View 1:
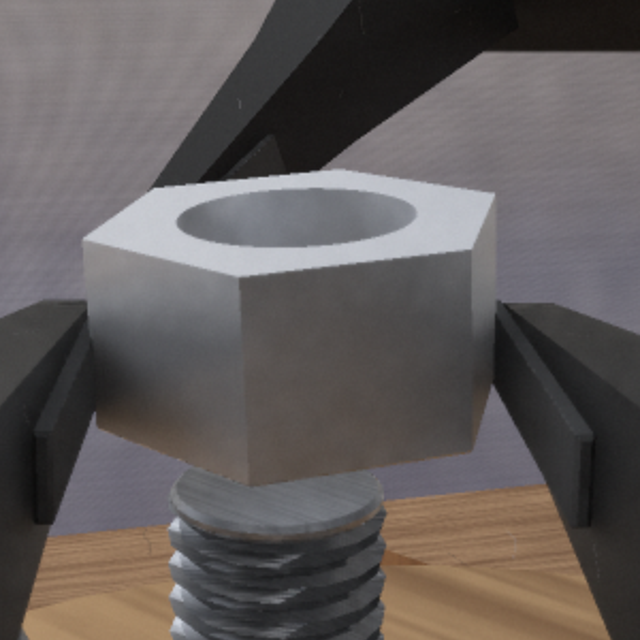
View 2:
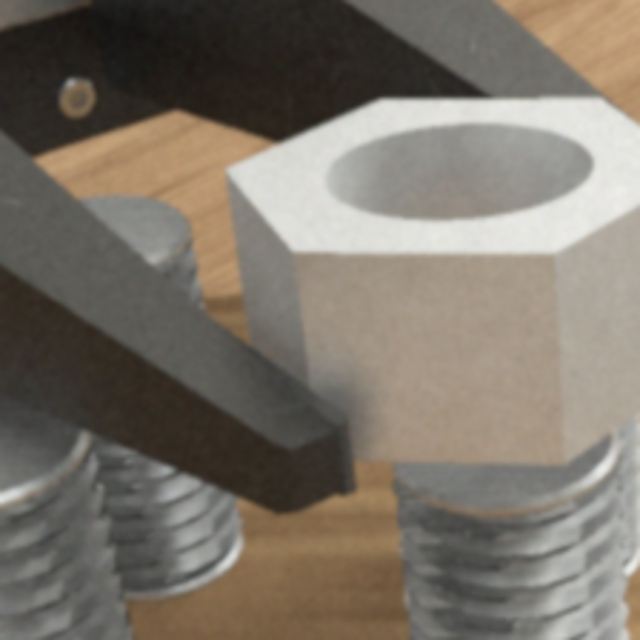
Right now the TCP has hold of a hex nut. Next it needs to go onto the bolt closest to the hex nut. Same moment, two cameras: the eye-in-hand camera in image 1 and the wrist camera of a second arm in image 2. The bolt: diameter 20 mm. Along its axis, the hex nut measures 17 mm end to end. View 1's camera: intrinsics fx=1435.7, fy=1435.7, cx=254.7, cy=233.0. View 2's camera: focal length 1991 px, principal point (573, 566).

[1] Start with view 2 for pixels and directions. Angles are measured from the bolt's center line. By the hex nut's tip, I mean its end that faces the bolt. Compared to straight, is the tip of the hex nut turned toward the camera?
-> Yes
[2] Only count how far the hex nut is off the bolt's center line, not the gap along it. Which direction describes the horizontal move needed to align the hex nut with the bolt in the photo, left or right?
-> Right
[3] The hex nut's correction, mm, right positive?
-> 2.0 mm
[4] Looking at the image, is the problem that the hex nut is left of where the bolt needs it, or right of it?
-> It's left of it.
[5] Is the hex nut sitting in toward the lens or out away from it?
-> in
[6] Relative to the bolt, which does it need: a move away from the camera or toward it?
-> away
